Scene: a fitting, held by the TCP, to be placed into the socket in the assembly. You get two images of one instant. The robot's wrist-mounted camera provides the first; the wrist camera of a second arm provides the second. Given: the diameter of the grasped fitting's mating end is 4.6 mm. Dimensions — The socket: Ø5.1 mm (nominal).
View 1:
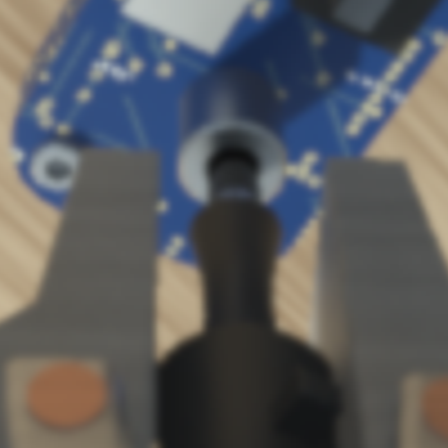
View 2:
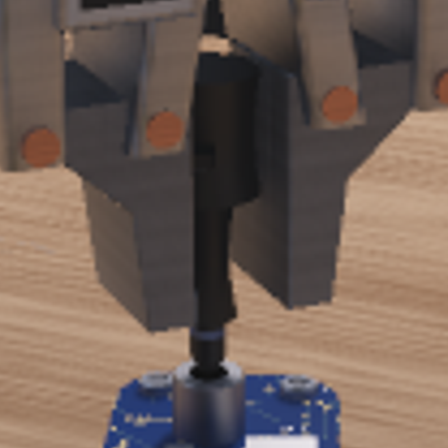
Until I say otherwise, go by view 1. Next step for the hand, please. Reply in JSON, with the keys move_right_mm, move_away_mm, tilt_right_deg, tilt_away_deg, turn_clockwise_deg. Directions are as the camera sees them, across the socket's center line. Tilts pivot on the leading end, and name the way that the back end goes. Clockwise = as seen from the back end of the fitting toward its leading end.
{"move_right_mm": 0.0, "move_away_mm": 0.0, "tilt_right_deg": 0, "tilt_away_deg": 0, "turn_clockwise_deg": 0}
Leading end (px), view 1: x=233, y=174
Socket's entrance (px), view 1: x=233, y=169
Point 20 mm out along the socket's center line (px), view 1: x=240, y=344
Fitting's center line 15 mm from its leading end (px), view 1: x=238, y=301
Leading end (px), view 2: x=208, y=367
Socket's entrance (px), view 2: x=208, y=372
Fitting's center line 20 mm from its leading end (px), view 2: x=207, y=222
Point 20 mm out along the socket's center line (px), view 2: x=207, y=227
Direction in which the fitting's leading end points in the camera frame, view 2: [0.05, 0.93, 0.37]
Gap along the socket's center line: 0.7 mm
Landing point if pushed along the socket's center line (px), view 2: x=208, y=372
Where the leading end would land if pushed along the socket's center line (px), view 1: x=233, y=169
